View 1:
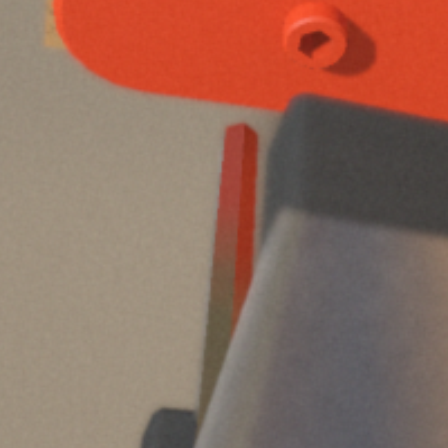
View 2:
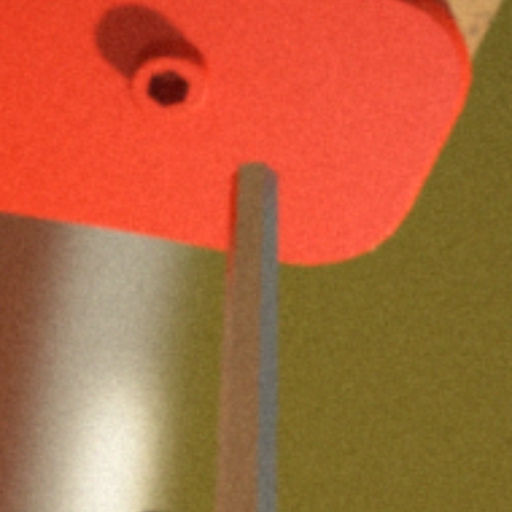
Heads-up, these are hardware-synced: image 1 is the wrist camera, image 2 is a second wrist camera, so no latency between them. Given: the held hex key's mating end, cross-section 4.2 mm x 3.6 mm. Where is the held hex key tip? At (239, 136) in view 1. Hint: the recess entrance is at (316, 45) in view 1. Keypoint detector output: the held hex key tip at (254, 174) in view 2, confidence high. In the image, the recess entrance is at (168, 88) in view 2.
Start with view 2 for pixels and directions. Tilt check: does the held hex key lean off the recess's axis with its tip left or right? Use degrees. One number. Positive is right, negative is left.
+2
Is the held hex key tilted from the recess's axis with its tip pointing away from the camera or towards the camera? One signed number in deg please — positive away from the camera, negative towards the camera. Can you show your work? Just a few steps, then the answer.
If it were straight, the held hex key would be seen about 36° from end-on
It's seen about 46° from end-on
Its back end leans 46 - 36 = 10° away from the camera, so its tip points towards the camera
Answer: -10
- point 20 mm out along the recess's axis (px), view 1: (316, 161)
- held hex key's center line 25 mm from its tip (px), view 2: (247, 432)
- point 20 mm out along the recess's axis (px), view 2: (154, 213)
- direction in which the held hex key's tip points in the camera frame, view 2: [0.01, -0.91, 0.42]
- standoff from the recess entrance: 15.1 mm
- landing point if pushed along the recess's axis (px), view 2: (252, 85)
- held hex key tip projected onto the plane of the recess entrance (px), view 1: (247, 50)
